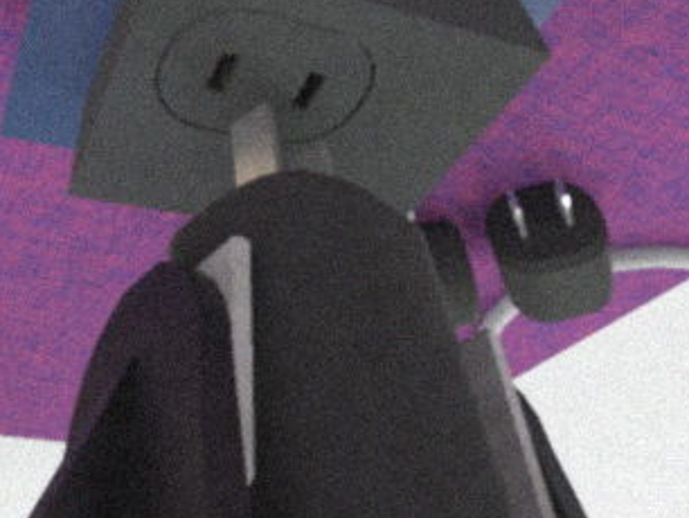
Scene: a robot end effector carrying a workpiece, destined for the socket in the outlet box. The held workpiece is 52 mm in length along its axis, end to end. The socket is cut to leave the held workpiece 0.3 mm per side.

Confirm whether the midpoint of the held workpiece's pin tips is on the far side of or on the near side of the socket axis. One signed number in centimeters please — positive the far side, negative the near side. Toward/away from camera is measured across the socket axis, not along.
0.74

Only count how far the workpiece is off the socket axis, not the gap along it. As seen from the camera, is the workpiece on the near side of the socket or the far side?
far

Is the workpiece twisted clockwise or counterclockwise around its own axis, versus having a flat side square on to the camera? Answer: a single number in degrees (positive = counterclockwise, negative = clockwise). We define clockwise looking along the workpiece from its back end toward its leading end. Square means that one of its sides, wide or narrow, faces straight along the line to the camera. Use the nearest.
33

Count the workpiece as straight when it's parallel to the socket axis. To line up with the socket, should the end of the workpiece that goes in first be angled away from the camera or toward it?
away

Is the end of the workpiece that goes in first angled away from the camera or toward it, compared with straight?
toward

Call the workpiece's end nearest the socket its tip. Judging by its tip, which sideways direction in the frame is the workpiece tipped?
Left

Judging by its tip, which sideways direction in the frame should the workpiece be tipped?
Right

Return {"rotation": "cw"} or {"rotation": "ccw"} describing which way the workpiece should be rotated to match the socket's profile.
{"rotation": "ccw"}

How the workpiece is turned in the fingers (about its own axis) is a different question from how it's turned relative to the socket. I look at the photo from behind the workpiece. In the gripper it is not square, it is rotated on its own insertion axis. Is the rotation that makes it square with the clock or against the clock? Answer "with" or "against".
against
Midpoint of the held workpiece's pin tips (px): (280,133)
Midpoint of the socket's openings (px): (266,82)
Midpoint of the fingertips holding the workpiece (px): (310,331)
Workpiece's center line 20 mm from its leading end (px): (303,269)
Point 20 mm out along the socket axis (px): (278,210)
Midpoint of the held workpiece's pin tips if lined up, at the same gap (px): (267,99)
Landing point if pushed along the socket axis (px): (278,116)
